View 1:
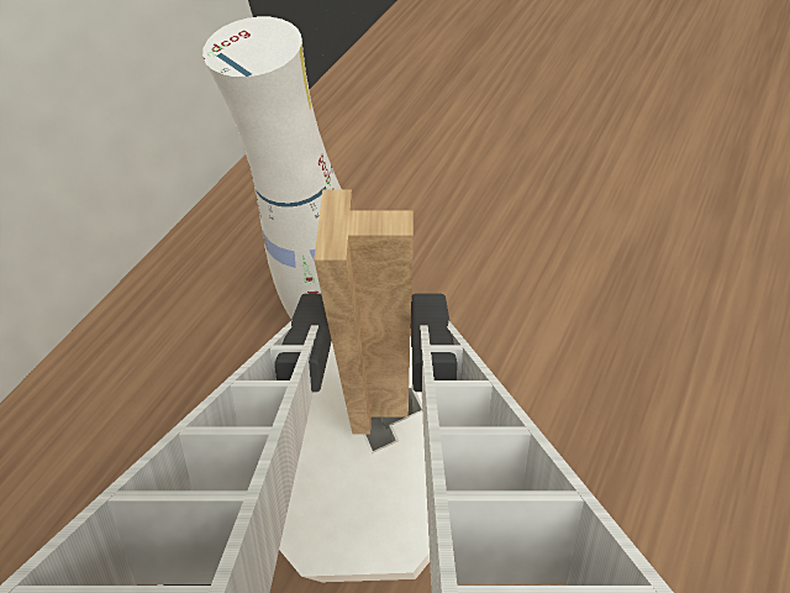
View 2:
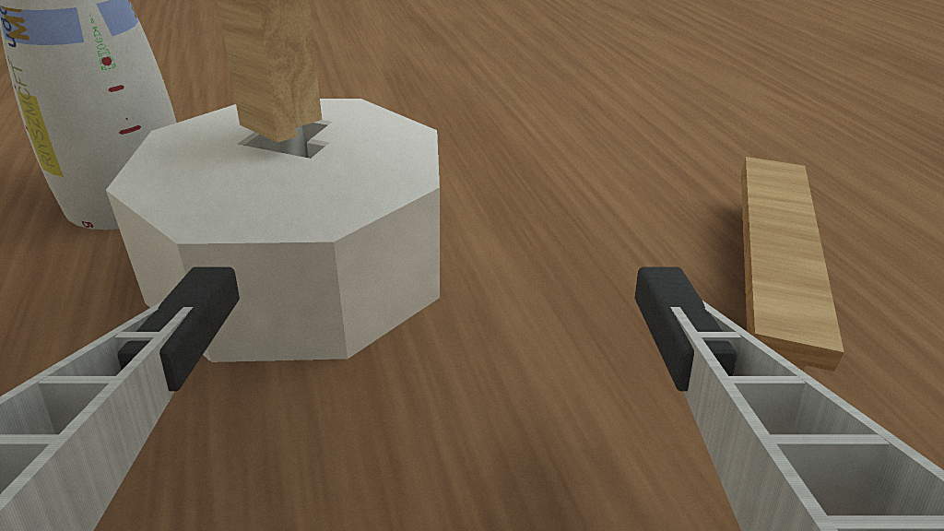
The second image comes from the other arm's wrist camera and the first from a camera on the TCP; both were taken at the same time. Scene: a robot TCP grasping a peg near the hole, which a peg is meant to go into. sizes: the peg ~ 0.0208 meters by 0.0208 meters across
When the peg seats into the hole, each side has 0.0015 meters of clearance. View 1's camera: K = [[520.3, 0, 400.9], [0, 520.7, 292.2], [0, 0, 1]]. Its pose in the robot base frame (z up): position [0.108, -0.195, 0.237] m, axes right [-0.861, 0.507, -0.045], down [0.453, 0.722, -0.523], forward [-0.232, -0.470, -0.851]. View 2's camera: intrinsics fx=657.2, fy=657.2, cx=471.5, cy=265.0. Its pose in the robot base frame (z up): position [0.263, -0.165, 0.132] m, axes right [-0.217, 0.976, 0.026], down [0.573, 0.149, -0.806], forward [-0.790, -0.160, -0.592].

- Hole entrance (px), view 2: (295,134)

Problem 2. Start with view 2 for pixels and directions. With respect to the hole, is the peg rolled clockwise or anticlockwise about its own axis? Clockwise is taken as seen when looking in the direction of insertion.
Clockwise

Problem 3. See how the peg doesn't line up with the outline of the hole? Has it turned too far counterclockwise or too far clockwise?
clockwise
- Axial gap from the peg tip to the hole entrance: 4.2 mm
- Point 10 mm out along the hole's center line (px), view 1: (387,401)
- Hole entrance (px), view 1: (388,409)
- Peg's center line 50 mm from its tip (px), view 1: (375,343)
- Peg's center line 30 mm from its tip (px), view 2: (273,24)
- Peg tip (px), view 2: (287,125)
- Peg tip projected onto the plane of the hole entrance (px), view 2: (289,137)
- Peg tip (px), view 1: (380,408)

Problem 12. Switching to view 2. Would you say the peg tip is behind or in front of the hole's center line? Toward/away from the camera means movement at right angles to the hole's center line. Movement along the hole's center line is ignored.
In front

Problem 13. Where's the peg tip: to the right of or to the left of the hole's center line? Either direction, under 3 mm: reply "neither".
neither

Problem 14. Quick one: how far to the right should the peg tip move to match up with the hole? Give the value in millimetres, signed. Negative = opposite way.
2.0
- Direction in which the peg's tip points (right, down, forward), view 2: [-0.01, 0.85, 0.53]

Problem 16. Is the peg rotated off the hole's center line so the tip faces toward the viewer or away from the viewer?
Toward

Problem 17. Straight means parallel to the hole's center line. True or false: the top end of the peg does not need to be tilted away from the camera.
True
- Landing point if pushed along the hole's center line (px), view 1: (381,411)
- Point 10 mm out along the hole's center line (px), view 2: (291,104)
